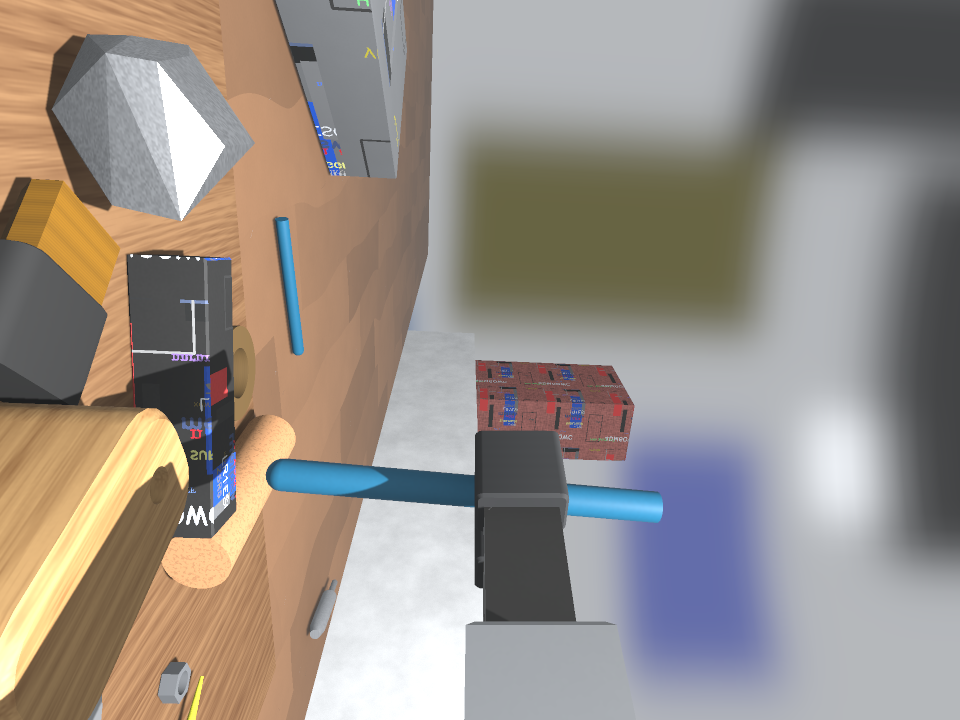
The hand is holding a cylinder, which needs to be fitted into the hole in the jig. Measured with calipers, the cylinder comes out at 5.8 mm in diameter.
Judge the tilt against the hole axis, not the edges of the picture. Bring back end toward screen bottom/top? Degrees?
Toward screen top, 3.0°
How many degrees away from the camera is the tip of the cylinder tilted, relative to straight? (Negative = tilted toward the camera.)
-3.7°
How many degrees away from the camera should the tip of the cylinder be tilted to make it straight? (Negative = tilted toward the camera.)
3.7°
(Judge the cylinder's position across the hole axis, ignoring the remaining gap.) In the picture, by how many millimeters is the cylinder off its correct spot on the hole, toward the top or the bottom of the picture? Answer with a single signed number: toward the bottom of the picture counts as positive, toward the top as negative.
-2.7 mm
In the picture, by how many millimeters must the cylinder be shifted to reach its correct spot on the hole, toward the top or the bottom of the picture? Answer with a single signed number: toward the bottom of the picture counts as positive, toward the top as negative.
+2.7 mm
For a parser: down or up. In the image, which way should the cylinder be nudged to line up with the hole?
down
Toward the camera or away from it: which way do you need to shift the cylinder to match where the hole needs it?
Away
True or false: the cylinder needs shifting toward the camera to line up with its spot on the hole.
False
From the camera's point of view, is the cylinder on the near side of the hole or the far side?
The near side.
